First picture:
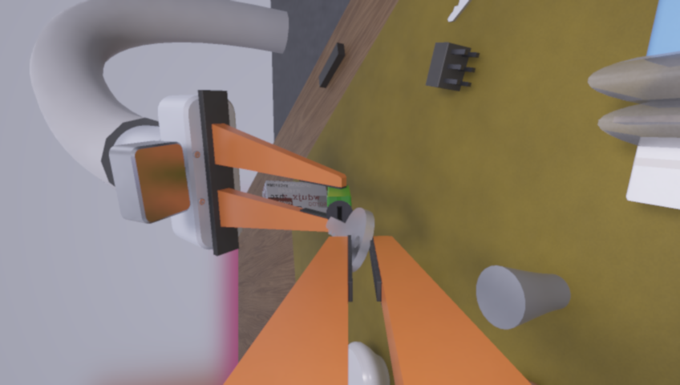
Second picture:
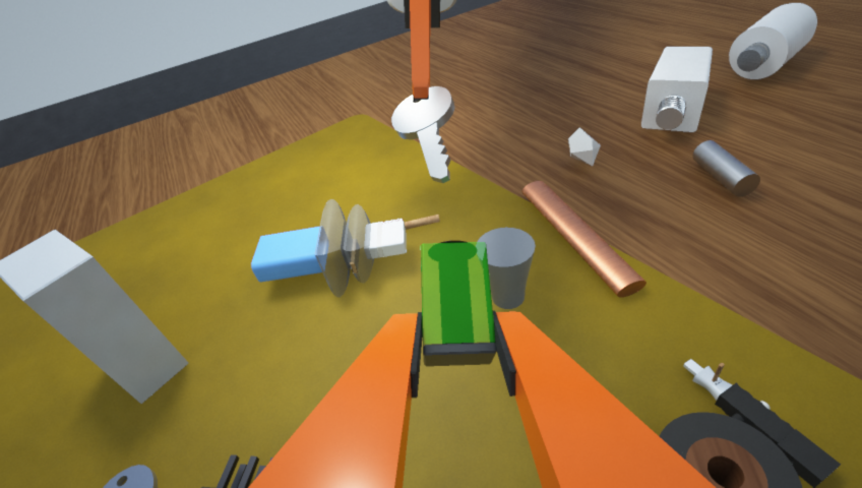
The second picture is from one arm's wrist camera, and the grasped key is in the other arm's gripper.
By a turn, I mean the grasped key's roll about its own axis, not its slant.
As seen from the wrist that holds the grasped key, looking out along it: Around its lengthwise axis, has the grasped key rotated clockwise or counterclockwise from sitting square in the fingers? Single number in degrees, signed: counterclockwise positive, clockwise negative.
-21
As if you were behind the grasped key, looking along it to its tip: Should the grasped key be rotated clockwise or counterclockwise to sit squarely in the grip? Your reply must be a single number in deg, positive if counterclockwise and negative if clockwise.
21
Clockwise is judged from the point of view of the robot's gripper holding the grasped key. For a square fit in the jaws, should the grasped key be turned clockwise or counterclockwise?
Counterclockwise
